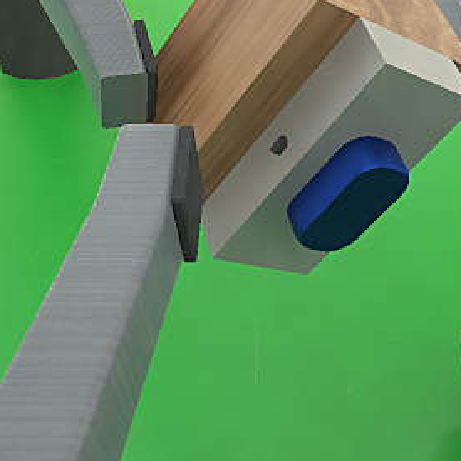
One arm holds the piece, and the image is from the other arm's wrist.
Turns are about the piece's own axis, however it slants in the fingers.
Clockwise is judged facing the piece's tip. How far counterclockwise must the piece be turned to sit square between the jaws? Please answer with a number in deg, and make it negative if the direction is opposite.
29.7

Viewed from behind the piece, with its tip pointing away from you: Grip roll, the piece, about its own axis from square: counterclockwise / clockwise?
counterclockwise

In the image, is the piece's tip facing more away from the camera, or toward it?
toward

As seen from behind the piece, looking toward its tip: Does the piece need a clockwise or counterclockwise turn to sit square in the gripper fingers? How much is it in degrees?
clockwise, 29.7°
